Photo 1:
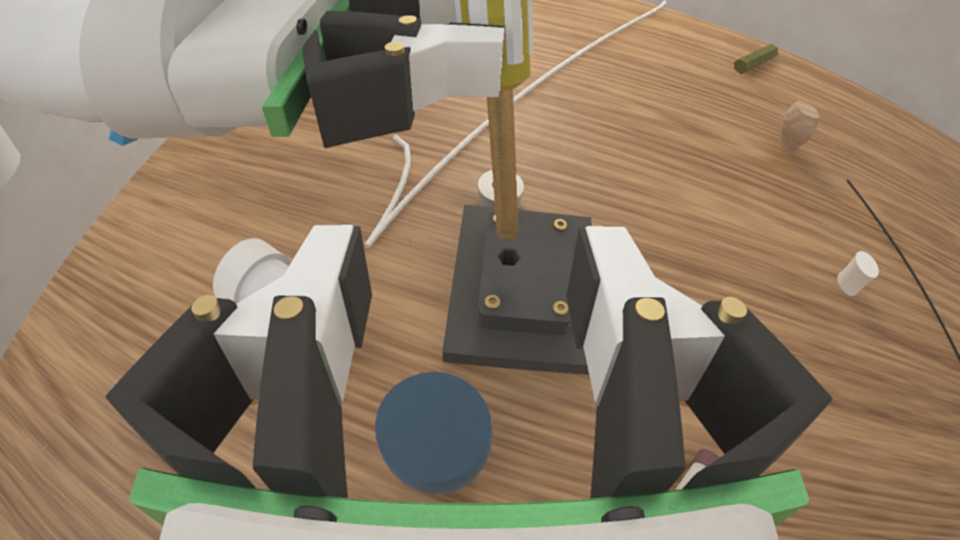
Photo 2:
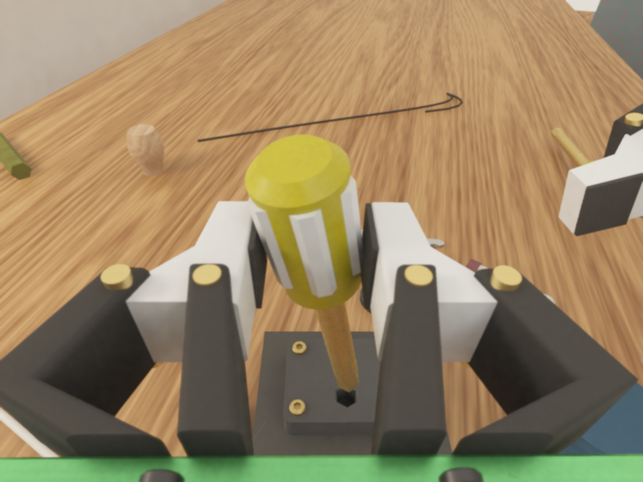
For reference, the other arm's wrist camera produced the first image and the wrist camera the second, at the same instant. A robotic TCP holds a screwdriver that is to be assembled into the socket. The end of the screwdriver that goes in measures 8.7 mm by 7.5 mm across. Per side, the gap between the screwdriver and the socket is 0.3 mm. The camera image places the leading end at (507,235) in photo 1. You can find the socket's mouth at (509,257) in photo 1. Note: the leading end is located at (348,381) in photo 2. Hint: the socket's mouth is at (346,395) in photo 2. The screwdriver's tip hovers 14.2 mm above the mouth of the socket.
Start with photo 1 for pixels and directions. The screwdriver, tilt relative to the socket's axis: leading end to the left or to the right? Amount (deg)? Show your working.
Leading end at (507,235)
50 mm back along its center line: (501,123)
If it were straight, that would be at (519,138)
The difference has a component of 20.1 px to the left
At about 3.07 px/mm, that's 20.1 / 3.07 = 6.5 mm
Its top leans asin(6.5 / 50) = 7° that way, so its leading end points to the right
Answer: Right, 7°
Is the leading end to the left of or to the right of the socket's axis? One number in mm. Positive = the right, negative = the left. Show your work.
Leading end at (507,235), socket at (509,257)
Gap along the axis ≈ 14.2 mm
Pushed straight in, it lands at (505,256)
Its miss has a component of 4.0 px to the left
Scale that way ≈ 2.37 px/mm
Offset = 4.0 / 2.37 = 1.7 mm
Answer: -1.7
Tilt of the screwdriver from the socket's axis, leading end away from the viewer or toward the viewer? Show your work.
If it were straight, the screwdriver would be seen about 39° from end-on
It's seen about 48° from end-on
Its top leans 48 - 39 = 9° away from the viewer, so its leading end points toward the viewer
Answer: Toward
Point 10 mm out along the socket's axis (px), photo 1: (511,242)
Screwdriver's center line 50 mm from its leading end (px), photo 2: (331,312)
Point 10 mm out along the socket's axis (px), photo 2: (348,382)
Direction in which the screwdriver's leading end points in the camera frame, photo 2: [0.15, 0.65, 0.75]
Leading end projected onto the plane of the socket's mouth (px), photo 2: (346,399)
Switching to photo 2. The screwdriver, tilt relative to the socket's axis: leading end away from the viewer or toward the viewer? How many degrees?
Away, 9°
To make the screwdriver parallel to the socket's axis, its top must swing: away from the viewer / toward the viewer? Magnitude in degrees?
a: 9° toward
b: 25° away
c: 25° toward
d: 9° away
d
